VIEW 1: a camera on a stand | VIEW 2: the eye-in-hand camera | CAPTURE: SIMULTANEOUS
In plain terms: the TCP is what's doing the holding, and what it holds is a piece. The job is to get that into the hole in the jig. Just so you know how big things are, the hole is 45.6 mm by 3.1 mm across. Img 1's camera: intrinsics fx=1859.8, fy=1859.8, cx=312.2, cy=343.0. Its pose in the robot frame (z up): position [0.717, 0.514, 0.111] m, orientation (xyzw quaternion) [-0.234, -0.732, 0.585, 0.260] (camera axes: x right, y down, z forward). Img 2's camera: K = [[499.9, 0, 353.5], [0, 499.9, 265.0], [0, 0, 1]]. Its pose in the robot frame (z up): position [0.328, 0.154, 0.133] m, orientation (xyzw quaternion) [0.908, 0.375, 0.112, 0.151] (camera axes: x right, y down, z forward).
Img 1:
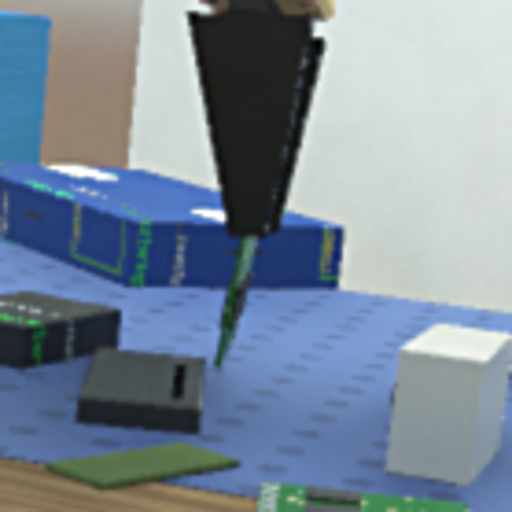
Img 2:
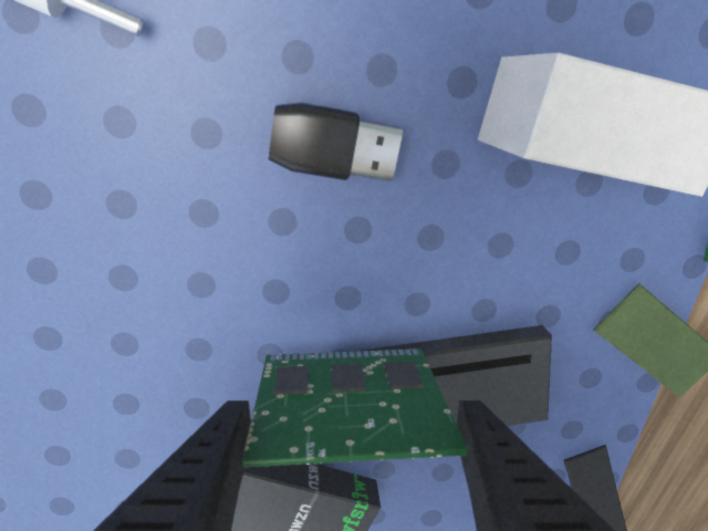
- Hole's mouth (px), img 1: [179, 381]
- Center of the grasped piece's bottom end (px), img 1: [224, 354]
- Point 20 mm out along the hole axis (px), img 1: [186, 308]
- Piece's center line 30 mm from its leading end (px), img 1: [245, 252]
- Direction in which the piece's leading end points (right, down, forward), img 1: [-0.21, 0.96, 0.16]
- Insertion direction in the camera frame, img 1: [-0.11, 0.98, 0.18]
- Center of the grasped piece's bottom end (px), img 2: [344, 353]
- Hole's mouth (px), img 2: [457, 369]
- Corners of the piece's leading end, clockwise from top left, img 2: [267, 354], [419, 348], [419, 353], [267, 359]
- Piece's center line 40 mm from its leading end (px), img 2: [354, 437]
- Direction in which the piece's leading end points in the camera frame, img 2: [-0.07, -0.26, 0.96]
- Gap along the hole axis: 2.1 mm
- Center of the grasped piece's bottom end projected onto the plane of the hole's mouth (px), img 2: [344, 350]
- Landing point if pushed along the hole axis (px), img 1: [223, 361]
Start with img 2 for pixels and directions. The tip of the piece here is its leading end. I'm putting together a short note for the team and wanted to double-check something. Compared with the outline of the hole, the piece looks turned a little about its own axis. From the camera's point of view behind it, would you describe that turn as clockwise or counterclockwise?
Clockwise
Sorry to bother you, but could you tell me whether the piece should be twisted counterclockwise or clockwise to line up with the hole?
Counterclockwise
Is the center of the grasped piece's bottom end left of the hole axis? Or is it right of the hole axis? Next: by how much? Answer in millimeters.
Left, 29.9 mm
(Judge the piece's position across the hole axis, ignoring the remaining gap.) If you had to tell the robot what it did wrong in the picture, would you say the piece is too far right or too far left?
I'd say it's too far left.
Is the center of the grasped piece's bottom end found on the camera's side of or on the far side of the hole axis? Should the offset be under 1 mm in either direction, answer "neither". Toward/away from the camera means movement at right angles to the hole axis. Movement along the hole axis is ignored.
Camera's side
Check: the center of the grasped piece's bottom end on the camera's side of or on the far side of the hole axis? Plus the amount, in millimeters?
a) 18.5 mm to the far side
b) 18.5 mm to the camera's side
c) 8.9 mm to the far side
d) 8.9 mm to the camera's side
b
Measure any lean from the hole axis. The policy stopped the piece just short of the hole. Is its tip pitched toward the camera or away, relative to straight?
Its tip is pitched away from the camera.
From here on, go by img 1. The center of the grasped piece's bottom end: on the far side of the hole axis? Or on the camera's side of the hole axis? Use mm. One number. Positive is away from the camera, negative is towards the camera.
33.1
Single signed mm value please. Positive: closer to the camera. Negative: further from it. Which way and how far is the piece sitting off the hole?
-33.1
